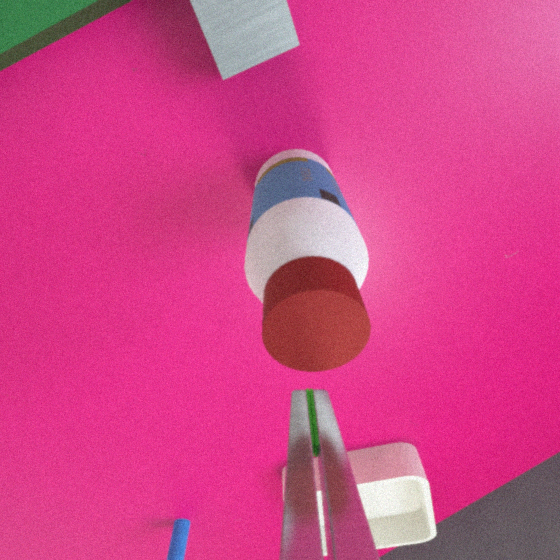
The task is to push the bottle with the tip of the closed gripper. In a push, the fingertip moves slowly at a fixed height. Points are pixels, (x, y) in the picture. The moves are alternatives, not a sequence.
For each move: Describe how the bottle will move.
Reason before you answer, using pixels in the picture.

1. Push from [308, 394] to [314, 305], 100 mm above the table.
Center of mass: [300, 231]
The push is 100 mm up, and the edge of the base is 21 mm past the center of mass.
Tipping takes table friction over about 0.2, and most tables have more.
Answer: It starts to tip over.

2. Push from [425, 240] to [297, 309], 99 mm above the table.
Center of mass: [300, 231]
The push is 99 mm up, and the edge of the base is 21 mm past the center of mass.
Tipping takes table friction over about 0.2, and most tables have more.
Answer: It starts to tip over.
